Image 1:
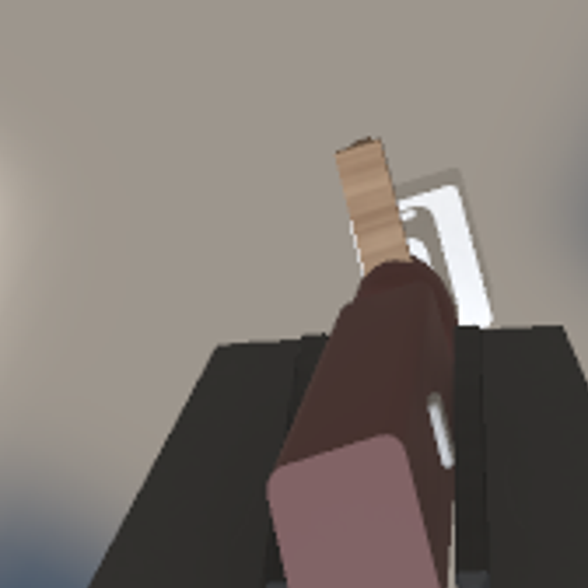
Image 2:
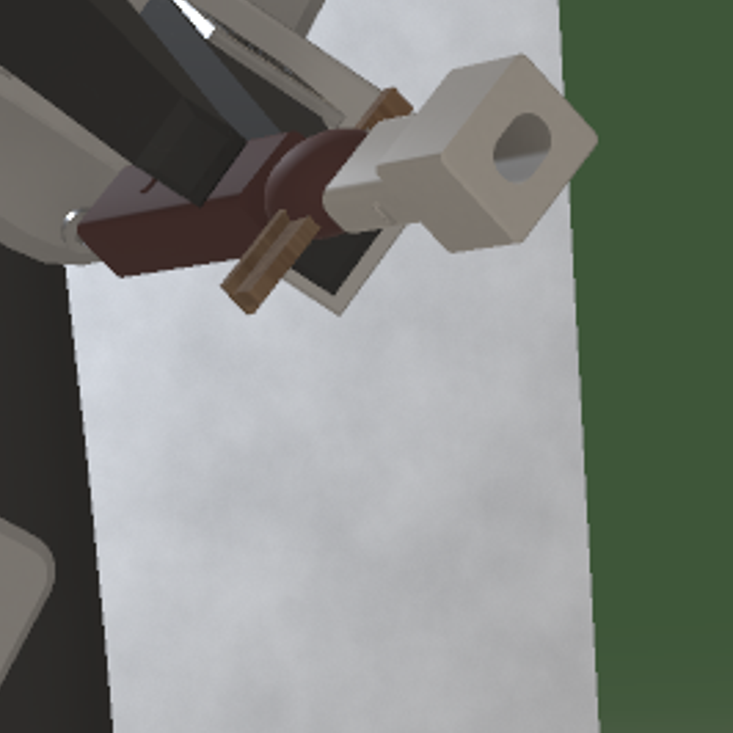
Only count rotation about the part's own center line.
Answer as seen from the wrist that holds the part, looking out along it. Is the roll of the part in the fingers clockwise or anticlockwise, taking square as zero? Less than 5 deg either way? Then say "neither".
Anticlockwise

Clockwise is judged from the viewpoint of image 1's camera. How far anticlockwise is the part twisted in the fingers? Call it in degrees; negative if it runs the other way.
13.2

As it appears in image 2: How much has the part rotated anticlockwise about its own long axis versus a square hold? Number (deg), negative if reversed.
-13.2

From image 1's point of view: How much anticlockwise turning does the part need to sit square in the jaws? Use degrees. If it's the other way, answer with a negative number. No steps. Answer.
-13.2
